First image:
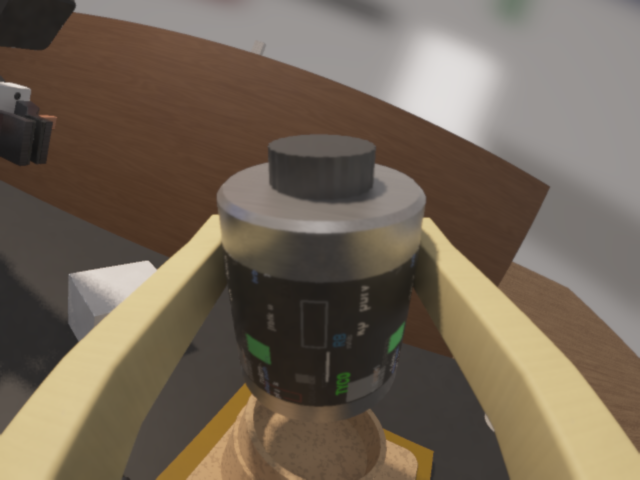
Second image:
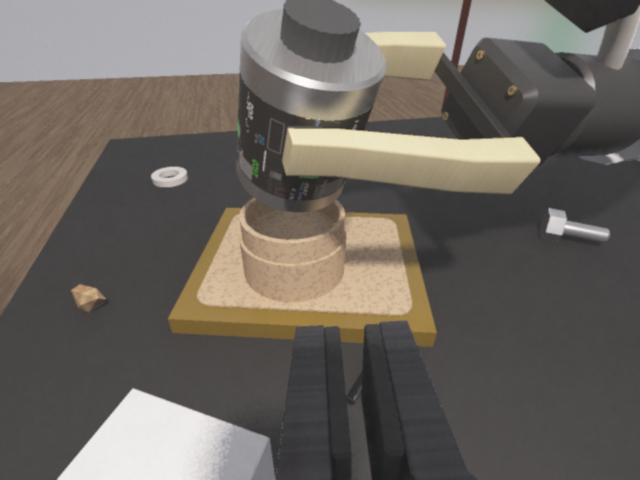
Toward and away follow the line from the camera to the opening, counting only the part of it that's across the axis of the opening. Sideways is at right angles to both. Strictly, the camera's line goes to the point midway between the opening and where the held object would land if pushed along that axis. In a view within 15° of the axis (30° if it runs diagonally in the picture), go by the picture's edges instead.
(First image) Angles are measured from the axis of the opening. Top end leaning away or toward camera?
toward
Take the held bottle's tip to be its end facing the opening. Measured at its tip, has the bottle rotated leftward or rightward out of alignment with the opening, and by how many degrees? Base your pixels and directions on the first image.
Rightward, 17°
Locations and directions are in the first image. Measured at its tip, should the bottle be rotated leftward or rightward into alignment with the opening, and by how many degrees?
Leftward, 17°
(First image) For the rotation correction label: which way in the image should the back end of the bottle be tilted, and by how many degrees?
Right, 17°
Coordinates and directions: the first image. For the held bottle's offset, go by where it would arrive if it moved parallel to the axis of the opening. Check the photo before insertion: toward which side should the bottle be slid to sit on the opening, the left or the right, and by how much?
The right, 14.9 mm
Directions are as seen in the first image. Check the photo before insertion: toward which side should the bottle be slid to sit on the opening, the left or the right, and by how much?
The right, 14.9 mm
